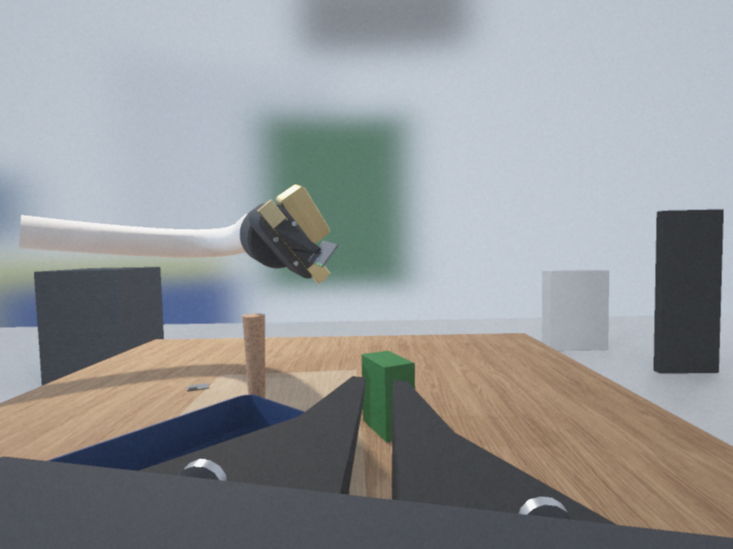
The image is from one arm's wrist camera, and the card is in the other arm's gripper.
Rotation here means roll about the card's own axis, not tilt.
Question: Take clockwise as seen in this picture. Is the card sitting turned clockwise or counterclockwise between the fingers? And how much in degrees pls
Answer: counterclockwise, 11 deg

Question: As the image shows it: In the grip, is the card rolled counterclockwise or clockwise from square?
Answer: counterclockwise

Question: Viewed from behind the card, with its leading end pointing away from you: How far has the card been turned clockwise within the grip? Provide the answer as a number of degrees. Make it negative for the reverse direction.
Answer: 11
